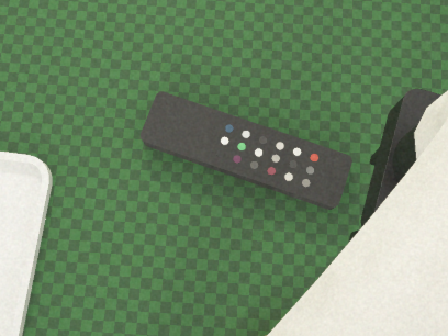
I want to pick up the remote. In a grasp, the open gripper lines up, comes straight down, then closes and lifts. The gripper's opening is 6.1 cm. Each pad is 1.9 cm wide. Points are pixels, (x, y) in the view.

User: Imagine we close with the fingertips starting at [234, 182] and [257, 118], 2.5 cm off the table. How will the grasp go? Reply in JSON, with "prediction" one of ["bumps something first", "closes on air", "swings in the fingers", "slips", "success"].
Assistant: {"prediction": "closes on air"}
